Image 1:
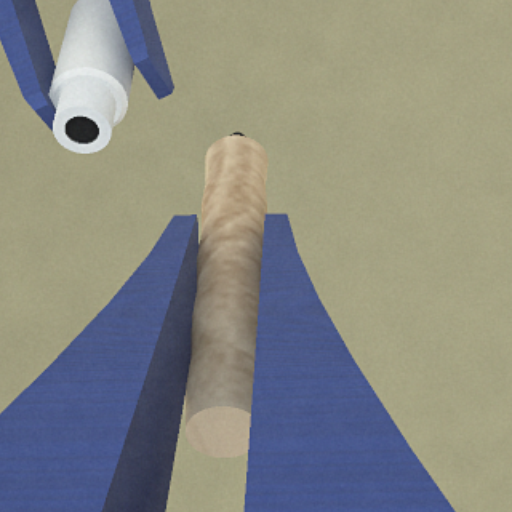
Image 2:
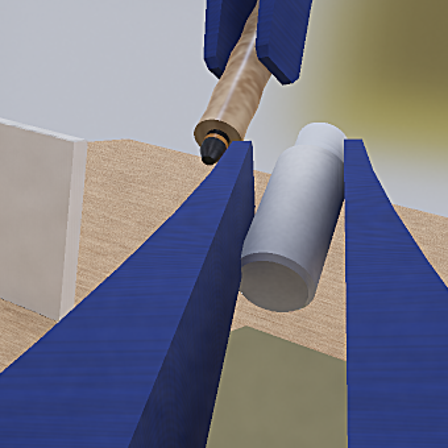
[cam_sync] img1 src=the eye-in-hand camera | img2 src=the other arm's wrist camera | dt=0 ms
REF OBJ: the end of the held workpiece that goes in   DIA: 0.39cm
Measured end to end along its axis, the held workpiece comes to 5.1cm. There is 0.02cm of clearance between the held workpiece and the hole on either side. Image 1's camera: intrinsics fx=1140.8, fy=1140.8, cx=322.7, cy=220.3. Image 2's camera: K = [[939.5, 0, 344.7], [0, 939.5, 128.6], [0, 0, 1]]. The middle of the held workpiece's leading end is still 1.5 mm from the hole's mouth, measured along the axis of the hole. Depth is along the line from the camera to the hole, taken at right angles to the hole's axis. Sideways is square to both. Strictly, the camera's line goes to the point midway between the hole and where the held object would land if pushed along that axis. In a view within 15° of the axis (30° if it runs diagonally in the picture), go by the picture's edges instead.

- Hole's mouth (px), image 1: (82, 130)
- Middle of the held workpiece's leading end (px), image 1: (237, 138)
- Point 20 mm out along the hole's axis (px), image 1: (60, 228)
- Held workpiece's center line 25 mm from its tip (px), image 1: (231, 259)
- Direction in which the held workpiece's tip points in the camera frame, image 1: [-0.03, -0.61, 0.79]
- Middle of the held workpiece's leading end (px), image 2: (208, 160)
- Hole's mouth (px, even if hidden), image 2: (323, 142)
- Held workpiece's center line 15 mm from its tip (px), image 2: (234, 101)
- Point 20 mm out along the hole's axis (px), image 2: (350, 66)
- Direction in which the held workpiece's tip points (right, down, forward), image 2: [-0.19, 0.65, -0.74]
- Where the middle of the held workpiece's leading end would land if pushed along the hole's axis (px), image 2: (205, 166)
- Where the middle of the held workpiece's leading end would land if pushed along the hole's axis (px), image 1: (238, 132)
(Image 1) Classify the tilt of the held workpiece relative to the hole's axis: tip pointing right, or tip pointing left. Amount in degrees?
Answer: 0 degrees
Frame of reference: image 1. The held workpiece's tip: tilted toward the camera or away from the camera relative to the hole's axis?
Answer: Away
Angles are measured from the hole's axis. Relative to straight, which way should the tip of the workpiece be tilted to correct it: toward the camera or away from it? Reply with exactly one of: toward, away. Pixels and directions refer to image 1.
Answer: toward
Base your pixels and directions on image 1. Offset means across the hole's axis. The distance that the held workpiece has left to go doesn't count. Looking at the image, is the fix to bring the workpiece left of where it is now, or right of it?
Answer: The fix is to bring it left.
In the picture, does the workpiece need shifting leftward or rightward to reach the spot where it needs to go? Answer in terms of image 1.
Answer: It needs shifting leftward.
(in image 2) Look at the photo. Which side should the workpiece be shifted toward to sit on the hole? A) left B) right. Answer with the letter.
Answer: B
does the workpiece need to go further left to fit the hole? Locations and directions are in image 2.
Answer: no
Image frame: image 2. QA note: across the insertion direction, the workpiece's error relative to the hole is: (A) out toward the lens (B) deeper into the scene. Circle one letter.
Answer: B
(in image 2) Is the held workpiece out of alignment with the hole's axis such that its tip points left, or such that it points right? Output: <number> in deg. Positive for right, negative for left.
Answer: +1
